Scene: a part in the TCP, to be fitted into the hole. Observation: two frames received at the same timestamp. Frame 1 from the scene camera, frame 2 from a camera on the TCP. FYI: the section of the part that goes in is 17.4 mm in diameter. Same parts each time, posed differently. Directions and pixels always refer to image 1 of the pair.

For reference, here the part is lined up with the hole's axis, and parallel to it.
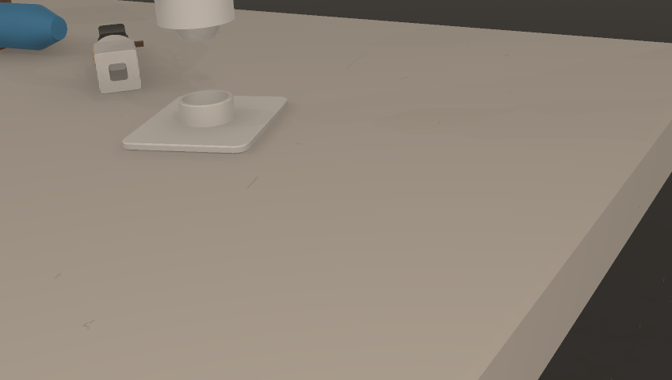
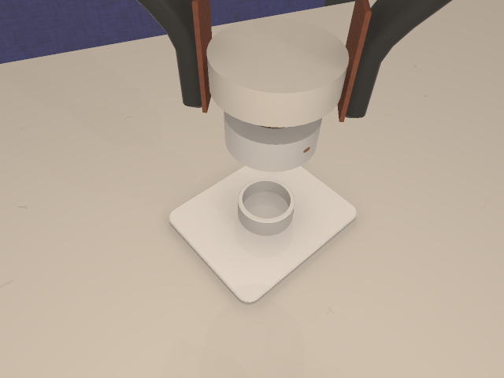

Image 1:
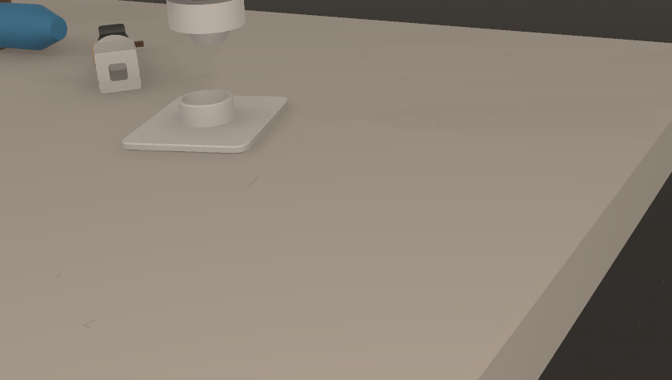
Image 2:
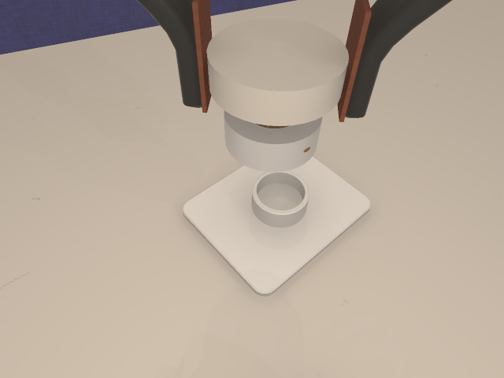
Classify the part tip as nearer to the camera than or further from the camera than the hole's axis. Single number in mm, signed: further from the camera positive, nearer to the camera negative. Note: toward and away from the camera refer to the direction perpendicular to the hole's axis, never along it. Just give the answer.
3.9
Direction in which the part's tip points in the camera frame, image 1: [0.03, 0.90, 0.43]

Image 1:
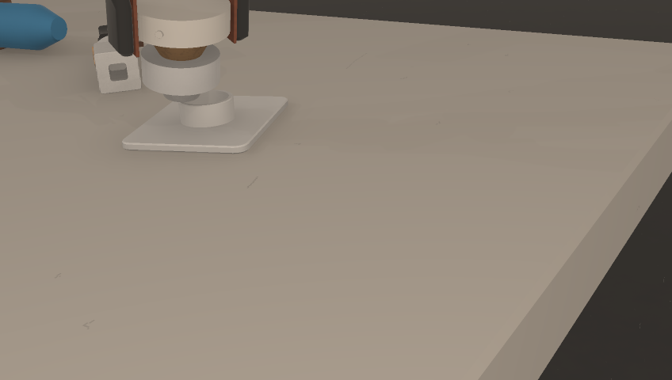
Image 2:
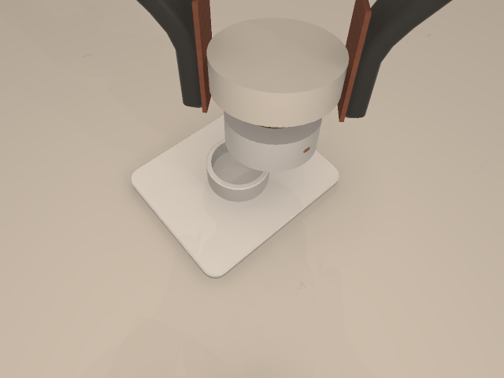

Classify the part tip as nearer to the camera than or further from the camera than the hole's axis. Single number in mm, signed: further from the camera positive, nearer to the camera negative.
-5.3
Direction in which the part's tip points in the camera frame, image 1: [-0.07, 0.85, 0.52]

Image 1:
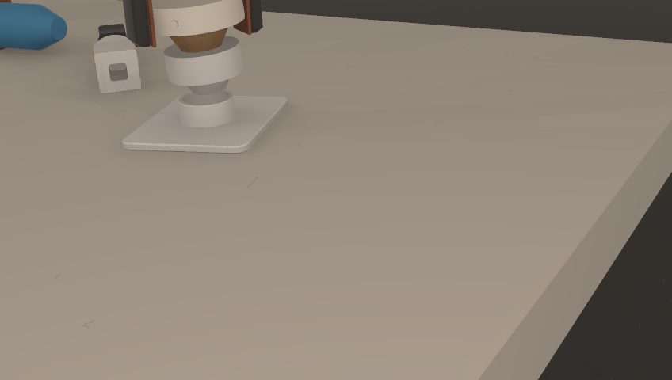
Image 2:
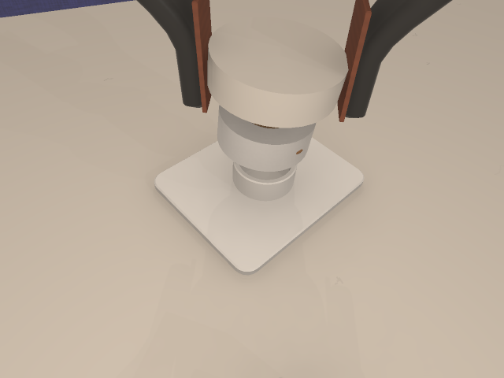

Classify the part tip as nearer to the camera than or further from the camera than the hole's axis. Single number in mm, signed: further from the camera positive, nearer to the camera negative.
0.6
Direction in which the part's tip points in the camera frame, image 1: [0.11, 0.90, 0.43]
